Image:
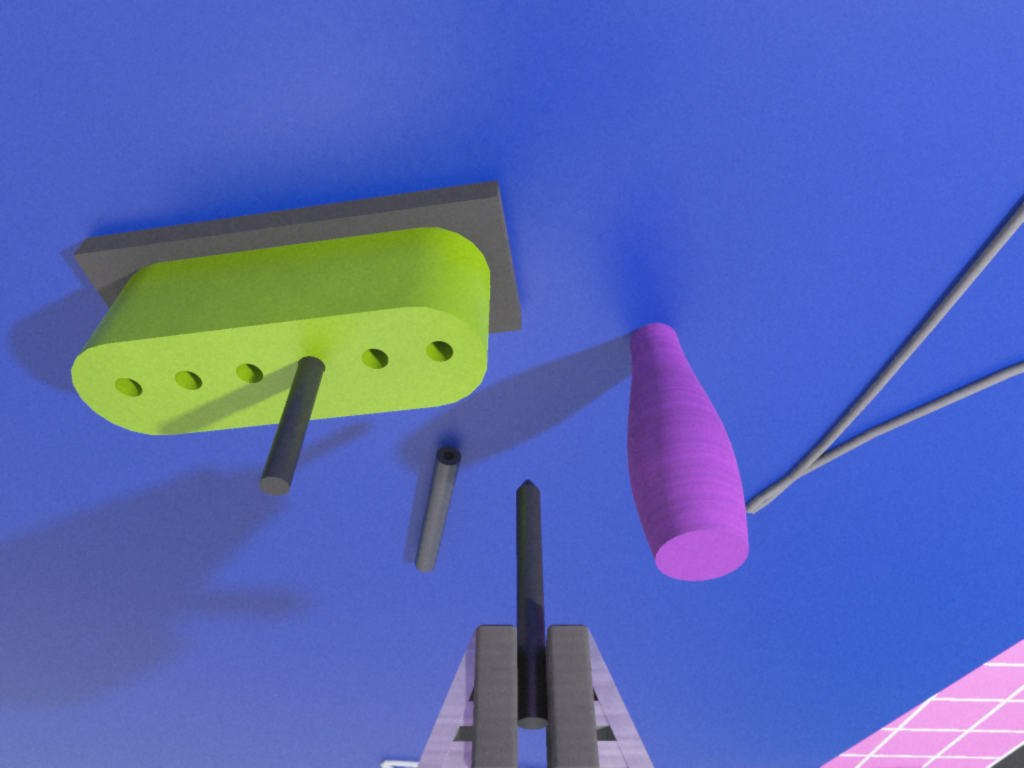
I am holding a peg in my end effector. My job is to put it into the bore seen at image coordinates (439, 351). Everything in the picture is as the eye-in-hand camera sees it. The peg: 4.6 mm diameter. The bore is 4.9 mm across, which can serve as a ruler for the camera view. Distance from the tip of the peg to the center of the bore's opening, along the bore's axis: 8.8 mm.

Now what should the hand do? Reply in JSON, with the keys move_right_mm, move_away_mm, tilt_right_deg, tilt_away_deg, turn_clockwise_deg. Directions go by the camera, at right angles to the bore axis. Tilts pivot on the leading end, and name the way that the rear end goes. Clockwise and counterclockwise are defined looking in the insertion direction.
{"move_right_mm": -17.2, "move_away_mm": -24.3, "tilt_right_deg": 0, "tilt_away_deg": 0, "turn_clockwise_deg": 0}
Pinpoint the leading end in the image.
(527, 481)
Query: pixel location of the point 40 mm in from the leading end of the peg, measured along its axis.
(531, 689)
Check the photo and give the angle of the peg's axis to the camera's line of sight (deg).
51°
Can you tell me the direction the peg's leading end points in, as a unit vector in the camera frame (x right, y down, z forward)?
[0.00, -0.69, 0.73]
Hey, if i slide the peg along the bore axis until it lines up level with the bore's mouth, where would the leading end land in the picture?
(527, 446)
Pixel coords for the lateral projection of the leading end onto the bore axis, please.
(435, 385)
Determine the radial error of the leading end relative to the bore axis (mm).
29.8 mm
